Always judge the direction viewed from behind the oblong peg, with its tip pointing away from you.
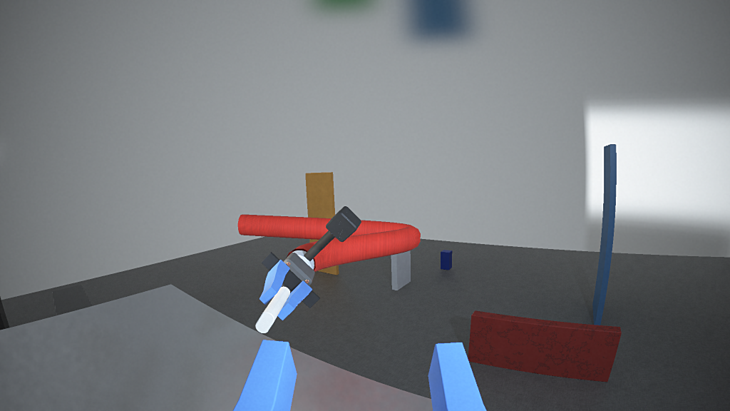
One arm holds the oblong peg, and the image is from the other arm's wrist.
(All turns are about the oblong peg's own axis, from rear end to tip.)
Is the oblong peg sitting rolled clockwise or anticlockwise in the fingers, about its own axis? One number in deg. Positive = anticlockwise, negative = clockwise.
-11
